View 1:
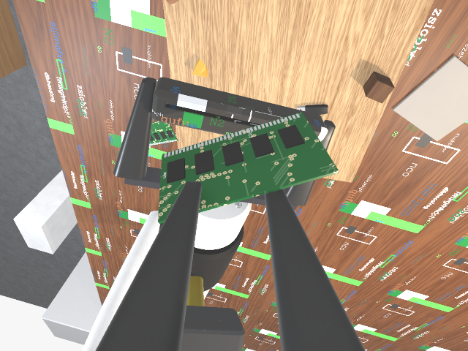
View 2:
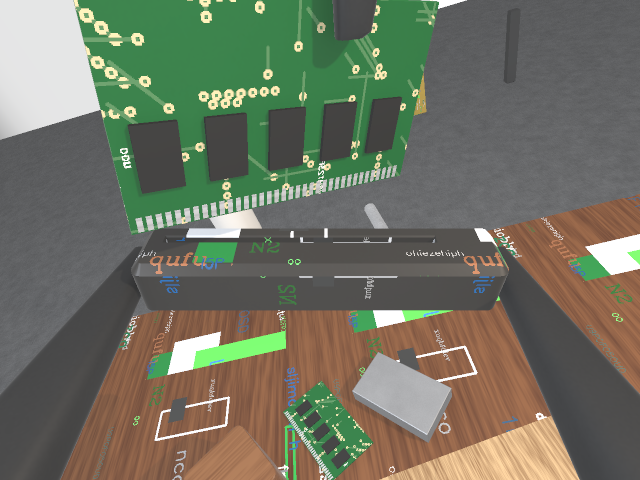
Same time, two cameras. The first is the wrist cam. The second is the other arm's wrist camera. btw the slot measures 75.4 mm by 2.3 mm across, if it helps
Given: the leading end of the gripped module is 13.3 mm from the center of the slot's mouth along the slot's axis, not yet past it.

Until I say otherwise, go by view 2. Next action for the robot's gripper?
Swing the gripped module's tail end 5° to the left and 3° nearer to the camera, pivoting on its leading end. Roll it 30° clockwise, as seen from its tail end. Shift the gripped module 3.0 mm to the right. Then guide it straight in.
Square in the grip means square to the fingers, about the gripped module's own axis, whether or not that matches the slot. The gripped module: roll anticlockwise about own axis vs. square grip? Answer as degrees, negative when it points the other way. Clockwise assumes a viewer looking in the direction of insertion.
15
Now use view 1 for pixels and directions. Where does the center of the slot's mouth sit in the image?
[235, 121]
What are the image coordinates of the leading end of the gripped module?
[231, 134]
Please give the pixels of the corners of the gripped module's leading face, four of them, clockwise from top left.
[164, 152], [298, 112], [299, 115], [166, 155]
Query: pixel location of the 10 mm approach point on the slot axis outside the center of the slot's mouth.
[236, 131]
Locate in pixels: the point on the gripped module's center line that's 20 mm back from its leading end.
[237, 158]
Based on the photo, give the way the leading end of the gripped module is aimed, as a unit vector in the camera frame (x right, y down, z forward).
[-0.15, -0.67, 0.73]
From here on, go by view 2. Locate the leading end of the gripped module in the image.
[287, 199]
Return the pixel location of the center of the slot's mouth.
[300, 239]
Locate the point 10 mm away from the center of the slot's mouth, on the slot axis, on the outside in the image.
[298, 209]
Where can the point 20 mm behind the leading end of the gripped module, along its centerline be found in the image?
[289, 123]
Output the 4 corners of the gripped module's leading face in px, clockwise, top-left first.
[138, 230], [392, 174], [395, 177], [139, 234]
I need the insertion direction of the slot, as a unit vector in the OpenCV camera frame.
[0.00, 0.77, 0.64]
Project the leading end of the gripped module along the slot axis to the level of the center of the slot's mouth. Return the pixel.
[289, 239]
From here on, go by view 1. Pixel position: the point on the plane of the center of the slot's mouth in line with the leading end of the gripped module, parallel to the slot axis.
[230, 119]
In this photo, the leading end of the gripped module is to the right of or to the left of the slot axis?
Left
